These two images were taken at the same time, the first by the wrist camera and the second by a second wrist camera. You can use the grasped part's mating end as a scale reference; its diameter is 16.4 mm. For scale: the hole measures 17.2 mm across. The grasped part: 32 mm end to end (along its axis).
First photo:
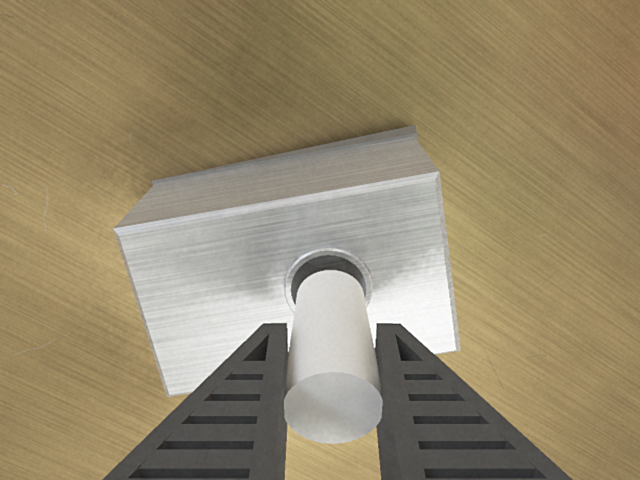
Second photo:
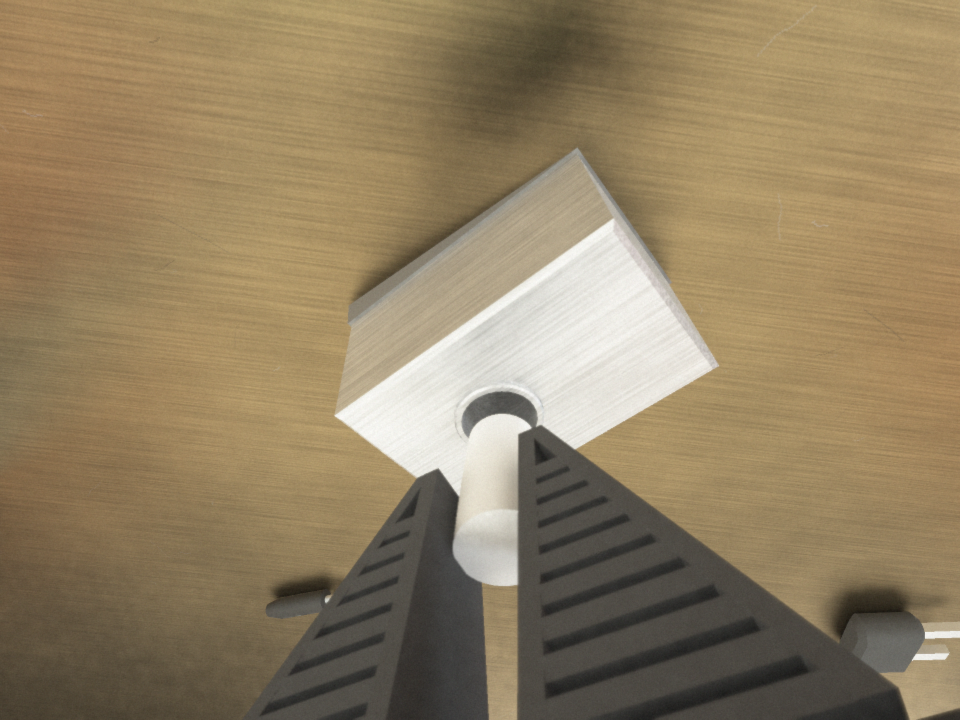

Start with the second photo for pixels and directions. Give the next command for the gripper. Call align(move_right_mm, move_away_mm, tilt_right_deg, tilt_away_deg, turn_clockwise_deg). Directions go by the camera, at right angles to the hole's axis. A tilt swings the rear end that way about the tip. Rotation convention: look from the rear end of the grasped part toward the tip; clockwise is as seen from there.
align(0.0, -1.0, 4, 10, 0)

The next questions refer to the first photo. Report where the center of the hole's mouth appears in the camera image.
[328, 290]

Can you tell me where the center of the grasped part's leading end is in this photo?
[330, 297]

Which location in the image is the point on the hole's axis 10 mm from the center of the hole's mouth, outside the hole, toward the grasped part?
[329, 310]

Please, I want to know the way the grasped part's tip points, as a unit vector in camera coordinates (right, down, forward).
[0.00, -0.51, 0.86]

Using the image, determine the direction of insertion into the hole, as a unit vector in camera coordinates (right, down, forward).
[0.00, -0.35, 0.94]

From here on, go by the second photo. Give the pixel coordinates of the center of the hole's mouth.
[499, 421]

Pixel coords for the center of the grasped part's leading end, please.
[502, 442]

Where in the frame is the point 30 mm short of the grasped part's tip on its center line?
[503, 542]

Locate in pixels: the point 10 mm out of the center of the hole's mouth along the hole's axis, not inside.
[503, 453]

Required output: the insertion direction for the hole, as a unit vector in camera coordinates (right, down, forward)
[-0.07, -0.59, 0.81]

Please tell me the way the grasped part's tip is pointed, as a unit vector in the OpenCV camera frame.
[0.02, -0.45, 0.89]

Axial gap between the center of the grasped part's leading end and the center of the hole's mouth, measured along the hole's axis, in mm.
5.8 mm

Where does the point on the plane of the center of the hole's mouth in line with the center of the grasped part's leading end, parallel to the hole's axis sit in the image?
[500, 424]

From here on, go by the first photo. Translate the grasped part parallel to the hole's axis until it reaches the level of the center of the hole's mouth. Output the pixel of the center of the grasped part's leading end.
[329, 286]

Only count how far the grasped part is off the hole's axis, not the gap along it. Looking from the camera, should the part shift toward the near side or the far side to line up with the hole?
Far side

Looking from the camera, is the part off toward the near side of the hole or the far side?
Near side
